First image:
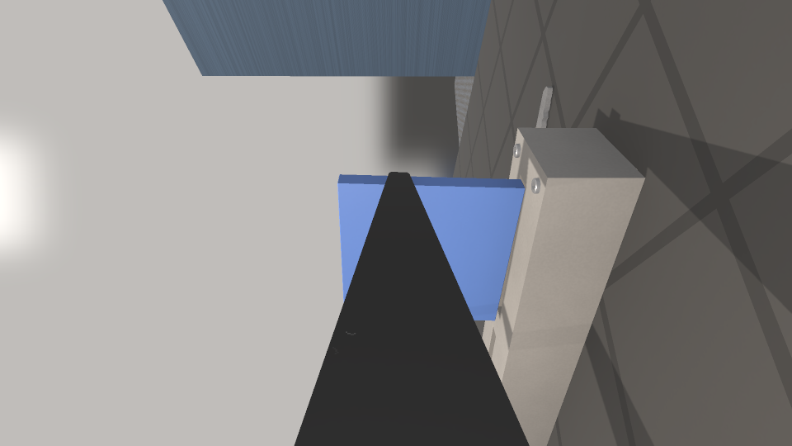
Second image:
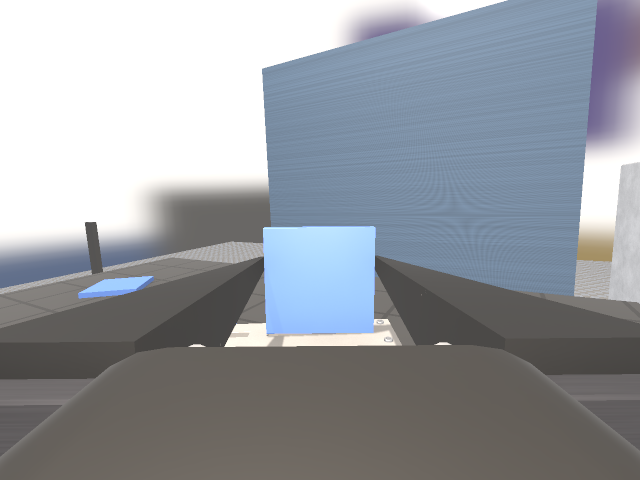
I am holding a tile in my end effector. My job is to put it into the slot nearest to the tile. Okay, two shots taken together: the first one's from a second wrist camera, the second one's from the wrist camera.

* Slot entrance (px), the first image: (508, 253)
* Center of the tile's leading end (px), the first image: (507, 256)
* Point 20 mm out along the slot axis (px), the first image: (451, 253)
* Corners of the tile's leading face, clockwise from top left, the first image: (521, 179), (525, 188), (495, 320), (492, 309)
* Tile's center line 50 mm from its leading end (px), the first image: (361, 253)
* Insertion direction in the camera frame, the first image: [1.00, 0.00, 0.00]
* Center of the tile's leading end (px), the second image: (319, 331)
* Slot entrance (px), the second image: (320, 331)
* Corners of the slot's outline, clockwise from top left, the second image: (268, 331), (371, 327), (373, 332), (266, 335)
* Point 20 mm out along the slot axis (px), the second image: (318, 296)
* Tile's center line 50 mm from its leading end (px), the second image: (319, 239)
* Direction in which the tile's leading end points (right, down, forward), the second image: [0.01, 0.99, 0.14]
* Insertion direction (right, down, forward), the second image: [0.04, 0.99, 0.14]
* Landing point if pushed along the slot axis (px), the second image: (320, 333)
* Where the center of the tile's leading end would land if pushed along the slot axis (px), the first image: (509, 256)
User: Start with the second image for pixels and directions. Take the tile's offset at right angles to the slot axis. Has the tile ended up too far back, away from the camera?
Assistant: No
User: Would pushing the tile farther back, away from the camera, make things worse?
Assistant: No
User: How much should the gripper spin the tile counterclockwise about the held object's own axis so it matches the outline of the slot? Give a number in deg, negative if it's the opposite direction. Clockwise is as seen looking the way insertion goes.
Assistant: 0
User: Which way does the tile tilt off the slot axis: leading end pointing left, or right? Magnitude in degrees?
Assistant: Left, 2°
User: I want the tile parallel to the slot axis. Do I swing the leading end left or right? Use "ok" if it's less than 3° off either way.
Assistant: ok
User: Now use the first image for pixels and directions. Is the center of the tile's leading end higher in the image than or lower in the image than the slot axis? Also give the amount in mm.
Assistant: Lower, 1.1 mm
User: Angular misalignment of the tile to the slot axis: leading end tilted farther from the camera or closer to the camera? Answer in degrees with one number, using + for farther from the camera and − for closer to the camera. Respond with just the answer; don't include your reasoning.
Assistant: 1
